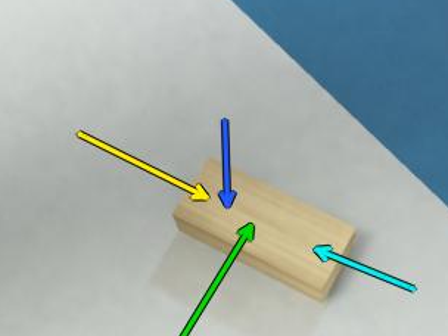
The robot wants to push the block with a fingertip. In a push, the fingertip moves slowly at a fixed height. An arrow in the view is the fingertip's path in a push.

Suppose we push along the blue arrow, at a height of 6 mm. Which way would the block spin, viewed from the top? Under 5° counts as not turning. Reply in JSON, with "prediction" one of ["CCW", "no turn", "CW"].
{"prediction": "CCW"}
